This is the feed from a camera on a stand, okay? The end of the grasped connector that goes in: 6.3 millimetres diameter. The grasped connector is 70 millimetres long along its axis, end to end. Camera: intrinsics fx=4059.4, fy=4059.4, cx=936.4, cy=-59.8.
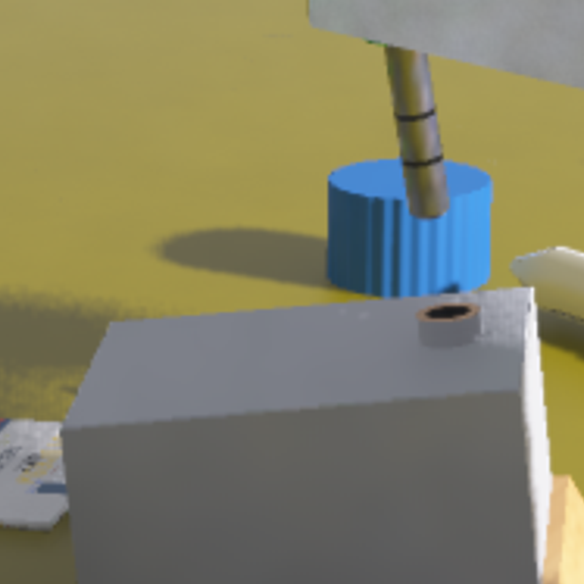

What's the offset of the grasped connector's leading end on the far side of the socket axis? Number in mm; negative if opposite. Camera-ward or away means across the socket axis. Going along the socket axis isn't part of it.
-2.2
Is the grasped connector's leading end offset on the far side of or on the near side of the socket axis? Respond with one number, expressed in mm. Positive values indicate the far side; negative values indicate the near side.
-2.2
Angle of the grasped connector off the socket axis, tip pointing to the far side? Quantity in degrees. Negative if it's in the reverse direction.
6.8
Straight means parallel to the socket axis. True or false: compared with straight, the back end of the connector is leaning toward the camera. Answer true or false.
true
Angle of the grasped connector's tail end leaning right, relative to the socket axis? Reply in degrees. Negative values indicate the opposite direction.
-2.8
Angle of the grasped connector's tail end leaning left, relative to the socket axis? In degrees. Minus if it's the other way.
2.8
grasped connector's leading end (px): [430, 214]
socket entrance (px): [448, 312]
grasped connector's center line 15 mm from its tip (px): [416, 123]
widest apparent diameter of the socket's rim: 46 px
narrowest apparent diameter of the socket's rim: 13 px
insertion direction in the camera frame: [0.07, 0.98, 0.20]
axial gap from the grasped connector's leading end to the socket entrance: 16.4 mm
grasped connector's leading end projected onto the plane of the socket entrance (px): [440, 317]
